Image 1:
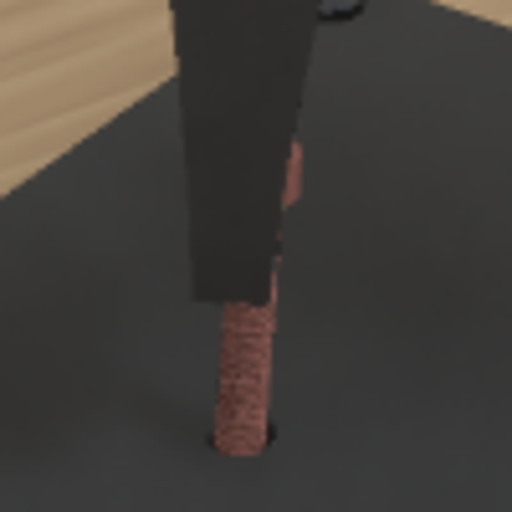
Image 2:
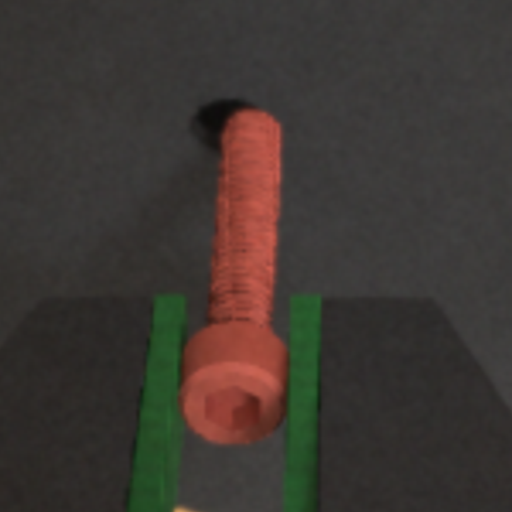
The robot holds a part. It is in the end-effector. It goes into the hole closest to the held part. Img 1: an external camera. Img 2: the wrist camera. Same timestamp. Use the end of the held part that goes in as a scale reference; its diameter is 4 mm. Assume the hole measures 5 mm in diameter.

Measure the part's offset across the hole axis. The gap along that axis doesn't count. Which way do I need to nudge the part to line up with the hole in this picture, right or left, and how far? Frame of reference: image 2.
Left, 2 mm
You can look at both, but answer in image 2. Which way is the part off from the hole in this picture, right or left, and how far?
Right, 2 mm
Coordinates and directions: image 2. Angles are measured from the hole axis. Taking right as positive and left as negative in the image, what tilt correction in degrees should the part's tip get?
-3°
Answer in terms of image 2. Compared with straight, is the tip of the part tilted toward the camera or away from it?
The tip is tilted 10° away from the camera.
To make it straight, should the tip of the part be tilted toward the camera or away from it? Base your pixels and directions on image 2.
The tip should be tilted 10° toward the camera.
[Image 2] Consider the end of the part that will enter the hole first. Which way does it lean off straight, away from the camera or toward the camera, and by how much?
Away from the camera, 10°
